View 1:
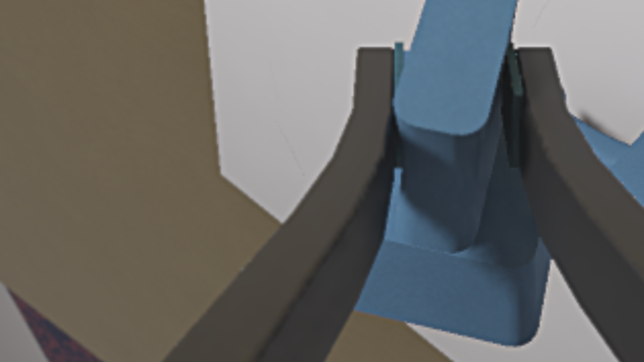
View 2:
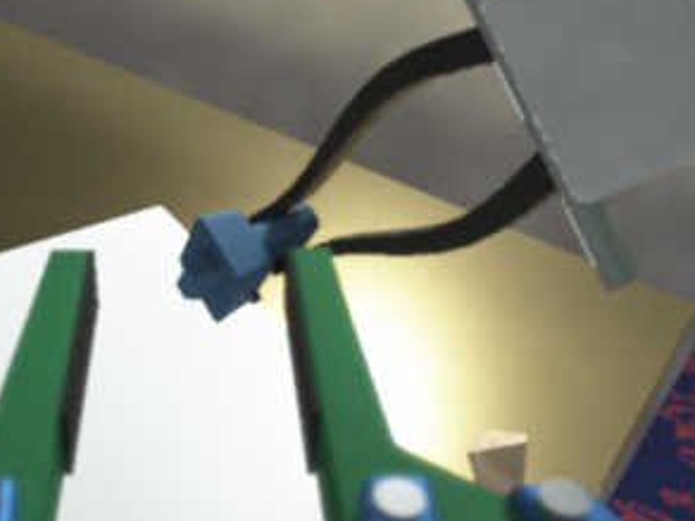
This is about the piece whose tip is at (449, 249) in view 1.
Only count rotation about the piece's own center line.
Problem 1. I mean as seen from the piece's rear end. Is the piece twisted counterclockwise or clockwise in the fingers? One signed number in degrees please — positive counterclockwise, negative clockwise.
-14
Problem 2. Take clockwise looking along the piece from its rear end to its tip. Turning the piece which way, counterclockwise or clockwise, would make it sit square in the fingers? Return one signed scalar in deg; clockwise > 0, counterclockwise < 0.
-14
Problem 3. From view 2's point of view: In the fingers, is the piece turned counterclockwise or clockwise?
counterclockwise
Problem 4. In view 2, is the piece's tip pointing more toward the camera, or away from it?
toward
